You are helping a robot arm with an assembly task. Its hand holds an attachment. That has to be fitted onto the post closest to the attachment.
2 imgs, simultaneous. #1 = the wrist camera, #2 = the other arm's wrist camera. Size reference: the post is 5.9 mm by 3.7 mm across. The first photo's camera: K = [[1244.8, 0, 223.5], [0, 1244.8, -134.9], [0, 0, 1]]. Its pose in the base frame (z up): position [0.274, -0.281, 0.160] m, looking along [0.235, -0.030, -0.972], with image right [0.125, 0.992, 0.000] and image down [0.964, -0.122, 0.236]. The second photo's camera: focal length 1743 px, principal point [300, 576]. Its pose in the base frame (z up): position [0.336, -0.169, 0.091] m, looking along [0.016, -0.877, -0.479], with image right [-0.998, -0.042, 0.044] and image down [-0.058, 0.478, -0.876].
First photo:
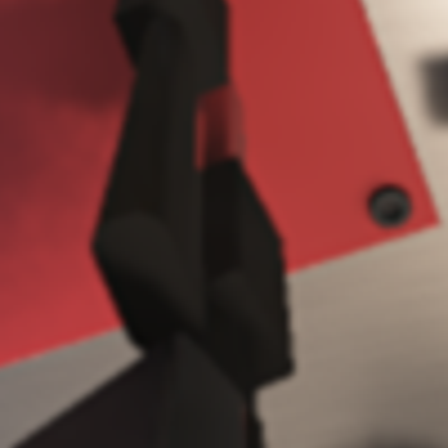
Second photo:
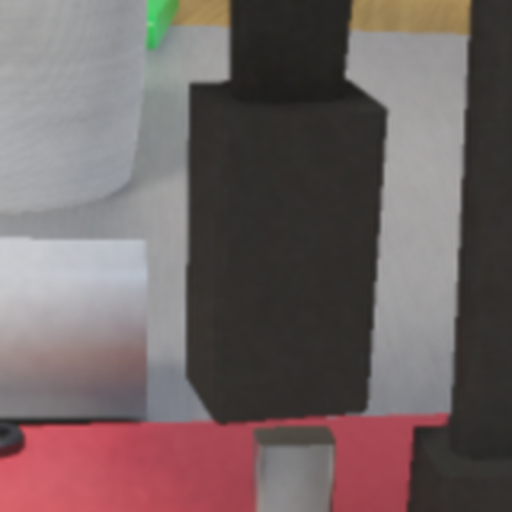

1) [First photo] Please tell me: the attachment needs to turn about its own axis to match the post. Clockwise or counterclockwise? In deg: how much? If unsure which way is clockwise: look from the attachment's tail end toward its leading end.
6.5° clockwise
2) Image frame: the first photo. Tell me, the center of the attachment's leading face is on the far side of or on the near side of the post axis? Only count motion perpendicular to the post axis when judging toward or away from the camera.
far side
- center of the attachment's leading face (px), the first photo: [221, 215]
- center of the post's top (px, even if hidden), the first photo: [224, 187]
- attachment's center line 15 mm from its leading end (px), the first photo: [221, 296]
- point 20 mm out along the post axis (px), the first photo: [224, 293]
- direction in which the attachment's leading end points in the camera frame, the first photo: [0.00, -0.24, 0.97]
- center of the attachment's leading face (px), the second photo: [275, 395]
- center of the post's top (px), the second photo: [294, 435]
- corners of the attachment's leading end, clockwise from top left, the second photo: [182, 377], [330, 366], [370, 414], [214, 427]
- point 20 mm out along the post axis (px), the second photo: [306, 173]
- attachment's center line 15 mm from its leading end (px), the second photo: [282, 198]
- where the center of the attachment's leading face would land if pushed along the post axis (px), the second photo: [273, 431]
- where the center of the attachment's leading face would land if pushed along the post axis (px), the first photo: [221, 201]
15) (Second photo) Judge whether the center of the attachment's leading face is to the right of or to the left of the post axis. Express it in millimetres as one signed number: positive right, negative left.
-2
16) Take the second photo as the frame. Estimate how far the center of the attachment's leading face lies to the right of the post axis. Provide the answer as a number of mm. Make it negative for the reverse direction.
-2
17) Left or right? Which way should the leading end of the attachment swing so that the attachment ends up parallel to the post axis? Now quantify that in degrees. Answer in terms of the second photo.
0.0°
